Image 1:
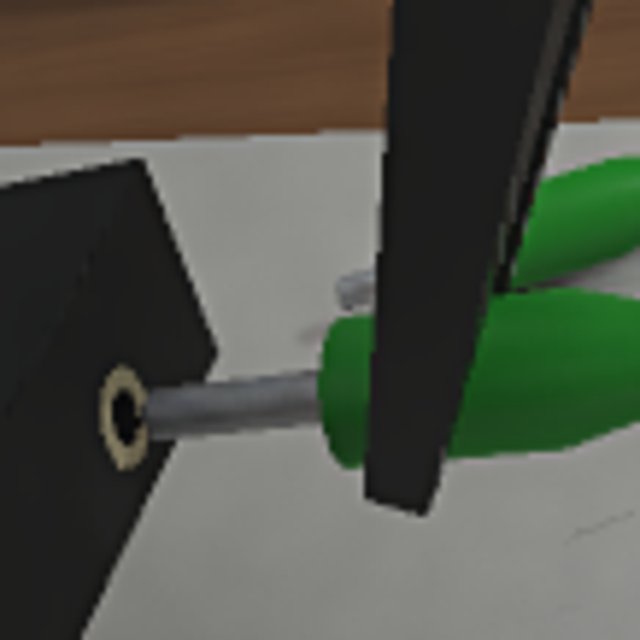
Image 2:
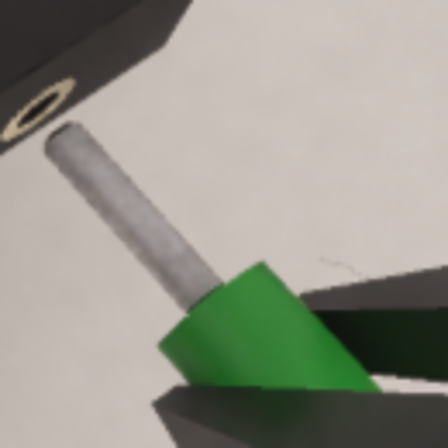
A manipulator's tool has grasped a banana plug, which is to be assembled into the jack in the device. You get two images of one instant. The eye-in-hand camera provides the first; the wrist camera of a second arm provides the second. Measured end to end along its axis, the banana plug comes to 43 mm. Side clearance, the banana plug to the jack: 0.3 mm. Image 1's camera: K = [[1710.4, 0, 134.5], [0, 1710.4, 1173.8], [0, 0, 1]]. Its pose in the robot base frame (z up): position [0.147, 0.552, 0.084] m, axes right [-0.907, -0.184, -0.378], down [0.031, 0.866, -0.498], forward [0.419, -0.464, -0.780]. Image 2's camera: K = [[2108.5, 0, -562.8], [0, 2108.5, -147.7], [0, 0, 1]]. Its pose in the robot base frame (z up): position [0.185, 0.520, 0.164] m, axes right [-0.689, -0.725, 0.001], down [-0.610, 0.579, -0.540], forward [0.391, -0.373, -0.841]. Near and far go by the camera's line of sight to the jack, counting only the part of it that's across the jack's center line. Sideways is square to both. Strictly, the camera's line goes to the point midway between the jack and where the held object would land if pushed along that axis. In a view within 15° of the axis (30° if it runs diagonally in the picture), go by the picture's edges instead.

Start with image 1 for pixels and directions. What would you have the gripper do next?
It's lined up and straight, so push it straight in.
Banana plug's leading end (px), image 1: (149, 416)
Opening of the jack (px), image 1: (125, 417)
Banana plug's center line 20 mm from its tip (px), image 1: (370, 391)
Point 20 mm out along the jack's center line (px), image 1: (342, 393)
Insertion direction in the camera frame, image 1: [-0.86, -0.12, 0.50]
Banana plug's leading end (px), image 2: (56, 132)
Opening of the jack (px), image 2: (38, 108)
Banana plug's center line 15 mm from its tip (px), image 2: (183, 274)
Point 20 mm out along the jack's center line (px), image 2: (207, 298)
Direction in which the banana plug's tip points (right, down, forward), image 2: [-0.55, -0.70, 0.45]
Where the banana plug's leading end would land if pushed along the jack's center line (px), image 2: (36, 109)
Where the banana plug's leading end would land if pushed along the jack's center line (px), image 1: (124, 418)
